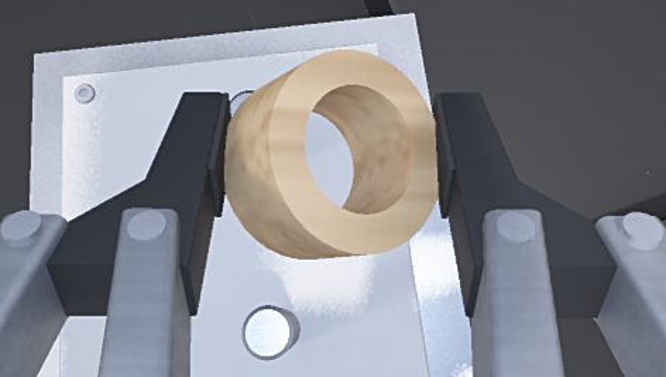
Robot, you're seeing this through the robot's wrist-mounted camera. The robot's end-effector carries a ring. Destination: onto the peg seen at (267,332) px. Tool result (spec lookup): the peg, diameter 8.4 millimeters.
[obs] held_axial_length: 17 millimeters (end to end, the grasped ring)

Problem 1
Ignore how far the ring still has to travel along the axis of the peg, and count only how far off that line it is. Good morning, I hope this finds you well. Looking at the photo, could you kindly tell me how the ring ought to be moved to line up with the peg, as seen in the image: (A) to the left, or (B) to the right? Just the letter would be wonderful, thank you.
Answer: A
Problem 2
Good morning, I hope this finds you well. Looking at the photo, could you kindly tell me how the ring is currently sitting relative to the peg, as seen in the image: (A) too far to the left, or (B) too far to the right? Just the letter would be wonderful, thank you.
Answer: B
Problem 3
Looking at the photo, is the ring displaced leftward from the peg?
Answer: No
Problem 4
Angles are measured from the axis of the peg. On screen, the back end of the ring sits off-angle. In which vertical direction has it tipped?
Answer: Down
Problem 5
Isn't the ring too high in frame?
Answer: Yes
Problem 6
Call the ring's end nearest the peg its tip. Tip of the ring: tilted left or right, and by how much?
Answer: Left by 30°
